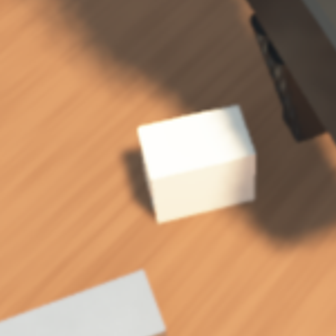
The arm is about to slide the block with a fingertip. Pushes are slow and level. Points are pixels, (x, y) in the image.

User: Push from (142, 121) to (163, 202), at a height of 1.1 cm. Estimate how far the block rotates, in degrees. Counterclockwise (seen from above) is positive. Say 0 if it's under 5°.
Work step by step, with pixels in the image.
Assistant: In the image, it goes mostly down.
The center of mass is at (197, 164). Projected to the push's height, it's at (198, 172).
The push's line passes left of the center of mass.
Pushing down, left of the center of mass, turns it counterclockwise.
Answer: 61
